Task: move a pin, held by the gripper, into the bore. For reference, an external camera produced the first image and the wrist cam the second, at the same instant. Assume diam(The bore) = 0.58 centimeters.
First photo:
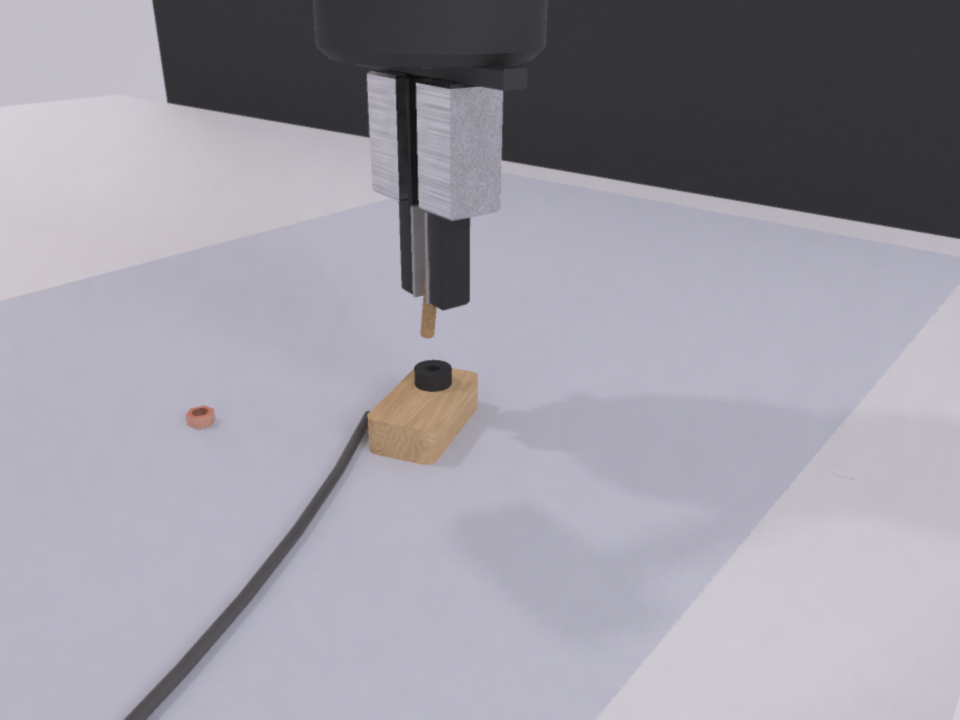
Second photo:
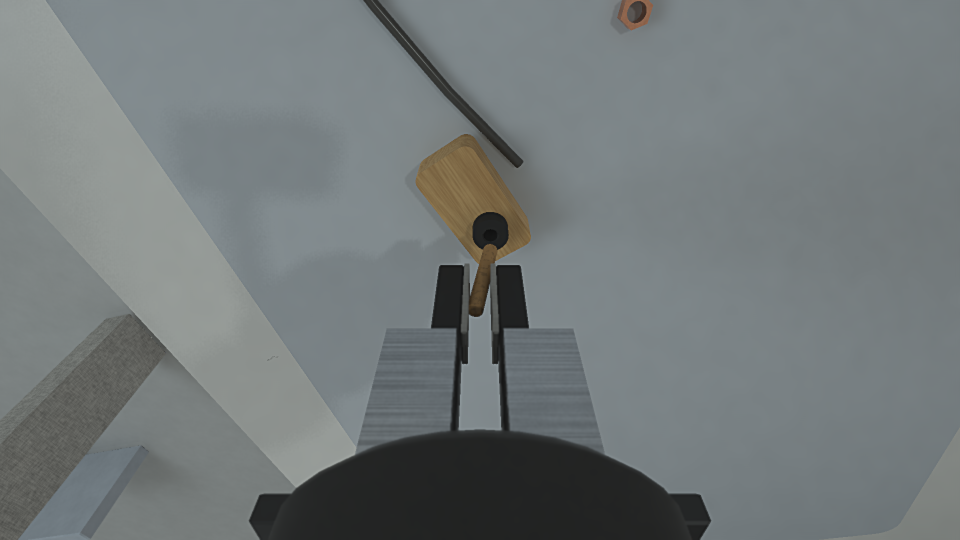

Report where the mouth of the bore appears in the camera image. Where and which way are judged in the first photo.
(432,367)

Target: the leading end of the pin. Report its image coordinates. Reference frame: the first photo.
(427,335)

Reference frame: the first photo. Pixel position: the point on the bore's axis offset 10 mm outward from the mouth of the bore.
(432,344)

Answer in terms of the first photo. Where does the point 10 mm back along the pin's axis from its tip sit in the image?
(429,313)

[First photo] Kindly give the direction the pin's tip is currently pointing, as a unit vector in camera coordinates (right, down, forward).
[-0.11, 0.84, 0.54]

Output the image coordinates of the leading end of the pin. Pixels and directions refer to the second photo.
(490,249)

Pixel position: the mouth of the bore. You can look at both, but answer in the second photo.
(490,235)

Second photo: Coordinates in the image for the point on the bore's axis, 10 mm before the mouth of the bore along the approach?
(491,248)

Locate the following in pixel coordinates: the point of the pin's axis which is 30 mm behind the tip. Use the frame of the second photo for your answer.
(477,298)

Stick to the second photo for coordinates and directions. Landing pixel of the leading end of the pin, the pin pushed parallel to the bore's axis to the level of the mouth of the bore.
(489,230)

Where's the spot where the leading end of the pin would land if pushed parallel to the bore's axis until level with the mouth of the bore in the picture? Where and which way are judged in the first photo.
(427,369)

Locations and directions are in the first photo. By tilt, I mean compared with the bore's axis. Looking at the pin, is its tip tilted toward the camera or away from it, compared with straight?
away

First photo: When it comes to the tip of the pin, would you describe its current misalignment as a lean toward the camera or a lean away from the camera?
Away

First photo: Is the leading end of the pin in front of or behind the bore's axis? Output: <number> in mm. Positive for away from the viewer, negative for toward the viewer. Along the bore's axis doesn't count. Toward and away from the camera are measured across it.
-2

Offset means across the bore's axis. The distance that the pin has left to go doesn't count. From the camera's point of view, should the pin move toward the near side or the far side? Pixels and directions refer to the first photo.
Toward the far side.

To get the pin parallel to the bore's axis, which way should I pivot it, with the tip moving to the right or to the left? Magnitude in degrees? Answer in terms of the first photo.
Right, 5°

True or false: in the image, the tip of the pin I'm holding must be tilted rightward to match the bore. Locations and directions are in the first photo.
True

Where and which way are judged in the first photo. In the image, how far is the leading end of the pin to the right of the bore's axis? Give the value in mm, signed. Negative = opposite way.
-2
